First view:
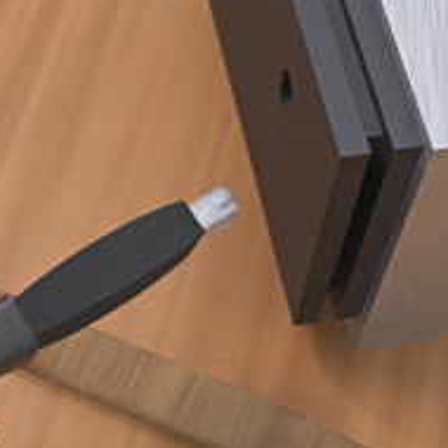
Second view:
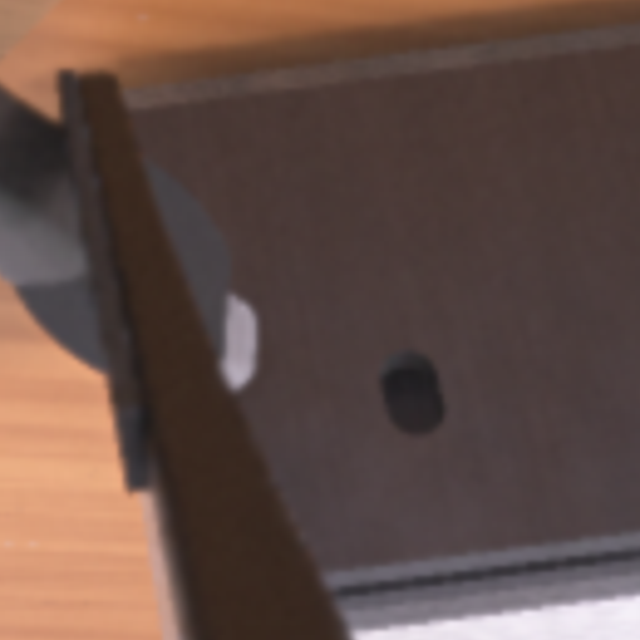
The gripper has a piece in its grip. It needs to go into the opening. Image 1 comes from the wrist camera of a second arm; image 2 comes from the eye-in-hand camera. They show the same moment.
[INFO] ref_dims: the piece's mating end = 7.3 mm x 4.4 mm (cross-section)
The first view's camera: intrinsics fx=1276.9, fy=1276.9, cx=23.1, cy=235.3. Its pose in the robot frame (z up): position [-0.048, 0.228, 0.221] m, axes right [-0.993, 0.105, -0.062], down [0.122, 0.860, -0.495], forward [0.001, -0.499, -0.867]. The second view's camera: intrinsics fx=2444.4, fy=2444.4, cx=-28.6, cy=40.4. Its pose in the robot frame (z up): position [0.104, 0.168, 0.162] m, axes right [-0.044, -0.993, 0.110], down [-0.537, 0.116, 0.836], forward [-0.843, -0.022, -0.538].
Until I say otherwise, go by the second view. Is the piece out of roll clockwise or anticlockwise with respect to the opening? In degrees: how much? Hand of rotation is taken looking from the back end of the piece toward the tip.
clockwise, 14.4 degrees
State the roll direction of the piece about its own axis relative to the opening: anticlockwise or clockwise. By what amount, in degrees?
clockwise, 14.4 degrees
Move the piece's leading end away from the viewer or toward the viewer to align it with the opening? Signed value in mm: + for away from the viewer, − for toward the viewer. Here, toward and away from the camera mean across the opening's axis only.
3.7
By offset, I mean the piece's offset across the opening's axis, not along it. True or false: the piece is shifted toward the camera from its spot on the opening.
True
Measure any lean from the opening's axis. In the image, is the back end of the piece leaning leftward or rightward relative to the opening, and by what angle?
Leftward, 23.7°
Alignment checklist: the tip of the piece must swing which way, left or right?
left
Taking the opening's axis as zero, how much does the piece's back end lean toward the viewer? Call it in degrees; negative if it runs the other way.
10.0
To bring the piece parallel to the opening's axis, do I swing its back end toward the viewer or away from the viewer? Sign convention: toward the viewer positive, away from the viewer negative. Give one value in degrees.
-10.0
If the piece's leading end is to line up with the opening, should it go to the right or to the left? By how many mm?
right, 14.9 mm
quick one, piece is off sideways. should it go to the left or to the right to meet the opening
to the right
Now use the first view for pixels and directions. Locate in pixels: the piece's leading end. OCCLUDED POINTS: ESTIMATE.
(225, 205)
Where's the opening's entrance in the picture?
(286, 92)
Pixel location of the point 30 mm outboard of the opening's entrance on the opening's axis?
(63, 124)
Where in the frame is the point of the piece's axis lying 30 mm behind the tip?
(29, 322)
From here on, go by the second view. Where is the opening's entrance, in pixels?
(412, 392)
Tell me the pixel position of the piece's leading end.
(231, 347)
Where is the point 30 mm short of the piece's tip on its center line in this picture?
(59, 218)
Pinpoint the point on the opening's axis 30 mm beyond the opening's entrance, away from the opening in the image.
(447, 223)
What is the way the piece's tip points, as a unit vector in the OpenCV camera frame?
[0.48, 0.40, 0.78]
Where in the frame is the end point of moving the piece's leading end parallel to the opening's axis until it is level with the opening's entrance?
(227, 405)
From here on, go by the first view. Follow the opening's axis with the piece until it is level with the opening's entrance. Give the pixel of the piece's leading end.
(312, 192)
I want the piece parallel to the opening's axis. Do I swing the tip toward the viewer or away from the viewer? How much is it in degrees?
toward, 16.0 degrees
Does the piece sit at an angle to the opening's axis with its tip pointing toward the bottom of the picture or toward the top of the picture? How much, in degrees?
up, 20.4 degrees
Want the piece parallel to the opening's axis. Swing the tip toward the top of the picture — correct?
no
